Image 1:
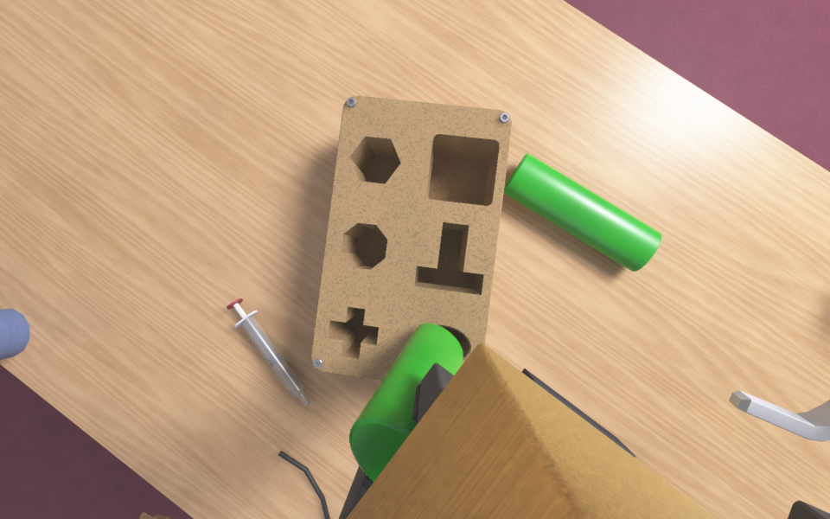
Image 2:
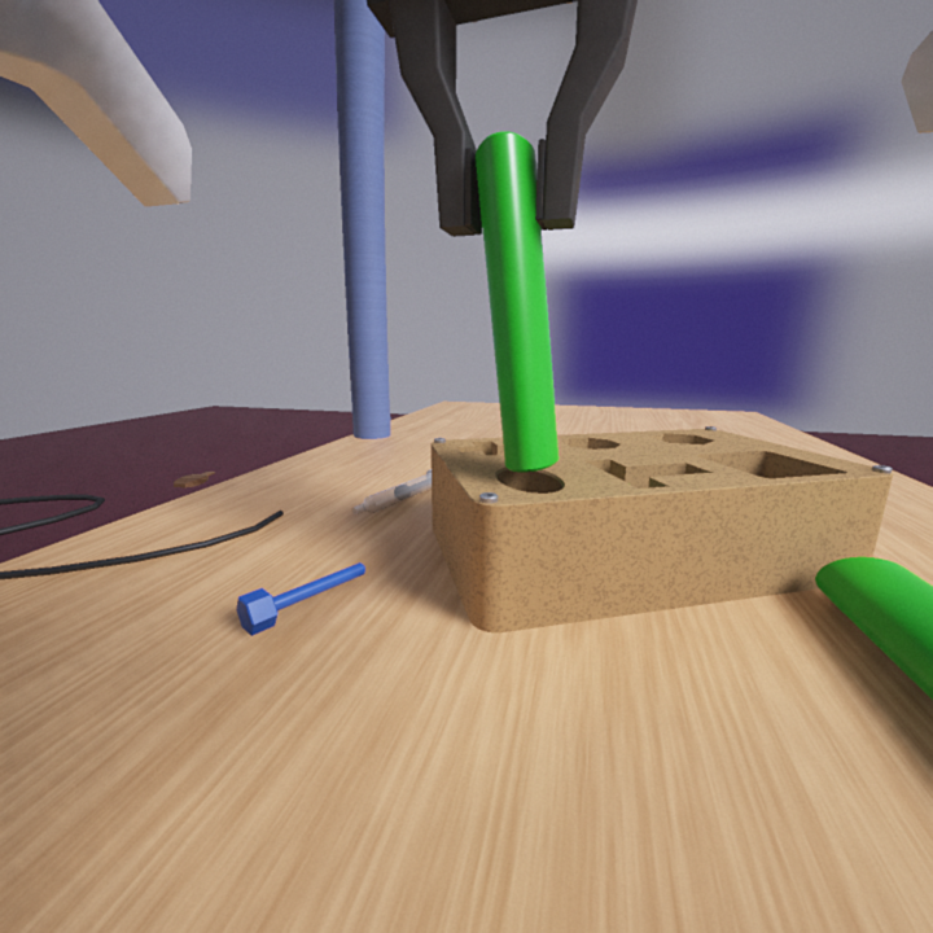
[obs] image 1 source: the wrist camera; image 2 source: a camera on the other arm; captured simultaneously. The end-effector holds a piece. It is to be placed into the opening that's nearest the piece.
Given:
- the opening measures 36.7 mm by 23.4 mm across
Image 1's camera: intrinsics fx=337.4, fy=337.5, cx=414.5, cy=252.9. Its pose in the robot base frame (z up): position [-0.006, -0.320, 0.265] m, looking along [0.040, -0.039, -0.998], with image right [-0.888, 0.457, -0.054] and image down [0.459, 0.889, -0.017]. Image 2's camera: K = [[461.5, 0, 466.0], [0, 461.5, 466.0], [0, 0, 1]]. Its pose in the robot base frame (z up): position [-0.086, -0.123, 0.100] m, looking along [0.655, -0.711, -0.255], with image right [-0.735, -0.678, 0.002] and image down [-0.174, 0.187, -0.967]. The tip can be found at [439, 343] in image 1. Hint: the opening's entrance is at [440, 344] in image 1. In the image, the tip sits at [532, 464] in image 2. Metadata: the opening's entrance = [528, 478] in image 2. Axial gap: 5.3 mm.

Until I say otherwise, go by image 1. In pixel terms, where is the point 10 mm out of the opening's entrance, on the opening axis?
[441, 349]
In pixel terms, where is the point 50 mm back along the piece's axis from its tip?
[427, 376]
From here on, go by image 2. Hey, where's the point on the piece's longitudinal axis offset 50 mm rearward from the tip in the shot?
[521, 334]
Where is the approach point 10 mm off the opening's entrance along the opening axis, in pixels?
[529, 453]
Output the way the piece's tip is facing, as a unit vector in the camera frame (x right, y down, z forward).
[0.11, 0.98, 0.16]
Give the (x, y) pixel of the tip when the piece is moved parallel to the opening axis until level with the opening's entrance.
[531, 477]
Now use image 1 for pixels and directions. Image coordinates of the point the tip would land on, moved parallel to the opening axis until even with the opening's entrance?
[438, 341]
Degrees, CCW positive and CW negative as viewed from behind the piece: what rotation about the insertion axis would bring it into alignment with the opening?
30°
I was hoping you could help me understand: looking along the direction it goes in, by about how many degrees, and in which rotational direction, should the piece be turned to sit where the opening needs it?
30° counterclockwise
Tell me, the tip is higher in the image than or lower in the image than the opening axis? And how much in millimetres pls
higher, 2.1 mm
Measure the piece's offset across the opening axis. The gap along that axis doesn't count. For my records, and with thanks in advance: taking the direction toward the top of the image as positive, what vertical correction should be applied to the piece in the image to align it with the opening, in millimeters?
-2.1 mm
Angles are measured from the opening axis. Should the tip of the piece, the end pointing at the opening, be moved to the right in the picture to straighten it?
No
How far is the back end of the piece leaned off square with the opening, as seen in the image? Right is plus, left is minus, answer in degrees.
-7°
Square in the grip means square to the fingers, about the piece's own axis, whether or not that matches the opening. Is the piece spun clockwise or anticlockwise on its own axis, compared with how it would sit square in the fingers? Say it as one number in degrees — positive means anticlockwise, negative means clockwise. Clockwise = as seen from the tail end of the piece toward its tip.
0
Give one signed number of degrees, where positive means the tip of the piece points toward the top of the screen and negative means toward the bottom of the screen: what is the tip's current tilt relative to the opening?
4
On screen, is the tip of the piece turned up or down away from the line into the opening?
up
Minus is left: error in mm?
-1.3 mm
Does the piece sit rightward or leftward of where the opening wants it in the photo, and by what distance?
Leftward, 1.3 mm
